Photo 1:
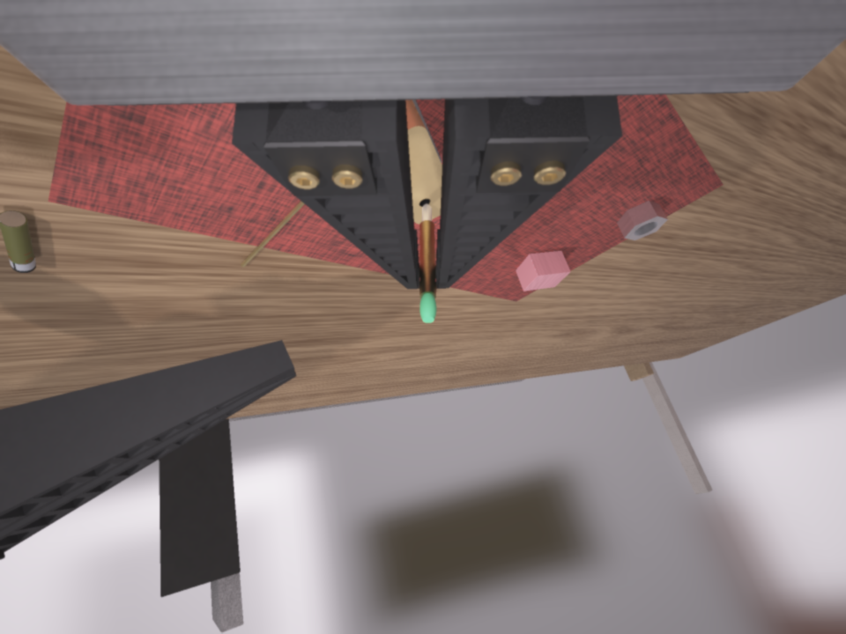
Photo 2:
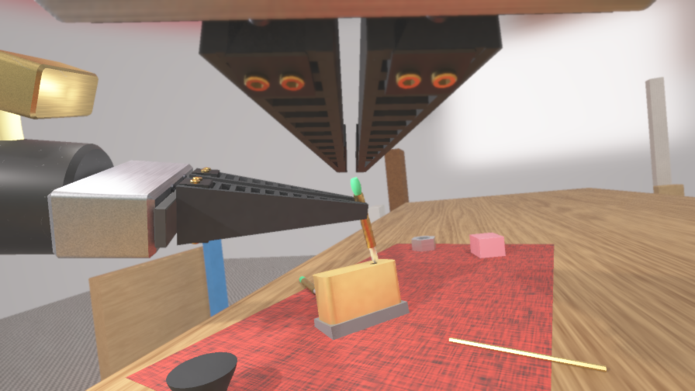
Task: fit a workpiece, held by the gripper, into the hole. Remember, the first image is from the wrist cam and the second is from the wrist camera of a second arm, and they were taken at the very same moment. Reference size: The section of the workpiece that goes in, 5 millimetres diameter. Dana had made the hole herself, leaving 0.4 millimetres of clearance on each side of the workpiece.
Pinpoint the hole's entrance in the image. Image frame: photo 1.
(424, 202)
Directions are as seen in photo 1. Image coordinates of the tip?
(426, 205)
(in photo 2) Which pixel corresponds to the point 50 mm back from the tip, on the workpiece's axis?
(361, 205)
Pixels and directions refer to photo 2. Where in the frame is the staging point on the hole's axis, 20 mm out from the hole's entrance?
(370, 238)
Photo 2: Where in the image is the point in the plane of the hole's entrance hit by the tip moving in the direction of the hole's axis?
(376, 262)
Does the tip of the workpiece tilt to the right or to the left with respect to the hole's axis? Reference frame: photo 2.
Right
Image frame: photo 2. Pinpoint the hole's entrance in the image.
(373, 263)
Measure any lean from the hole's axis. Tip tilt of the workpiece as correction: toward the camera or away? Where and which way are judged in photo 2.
As correction, the tip should be tilted 21° toward the camera.
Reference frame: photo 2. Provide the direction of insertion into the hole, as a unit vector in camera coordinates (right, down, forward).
[0.15, 0.99, -0.05]
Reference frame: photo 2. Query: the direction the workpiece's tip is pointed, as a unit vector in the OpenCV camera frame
[0.25, 0.92, 0.30]
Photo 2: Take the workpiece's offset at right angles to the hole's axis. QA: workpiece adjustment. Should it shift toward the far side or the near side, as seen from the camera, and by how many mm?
Near side, 1.4 mm
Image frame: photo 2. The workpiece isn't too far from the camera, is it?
Yes, it is.
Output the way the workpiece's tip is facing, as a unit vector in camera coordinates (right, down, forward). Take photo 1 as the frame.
[0.00, -0.83, 0.56]
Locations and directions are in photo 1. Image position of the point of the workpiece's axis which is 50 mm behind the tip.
(427, 279)
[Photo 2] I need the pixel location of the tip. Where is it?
(375, 262)
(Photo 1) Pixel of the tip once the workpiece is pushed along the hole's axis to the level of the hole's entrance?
(426, 204)
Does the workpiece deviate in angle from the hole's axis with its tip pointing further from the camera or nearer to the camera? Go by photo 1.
Further
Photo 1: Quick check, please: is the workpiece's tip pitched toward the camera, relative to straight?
No
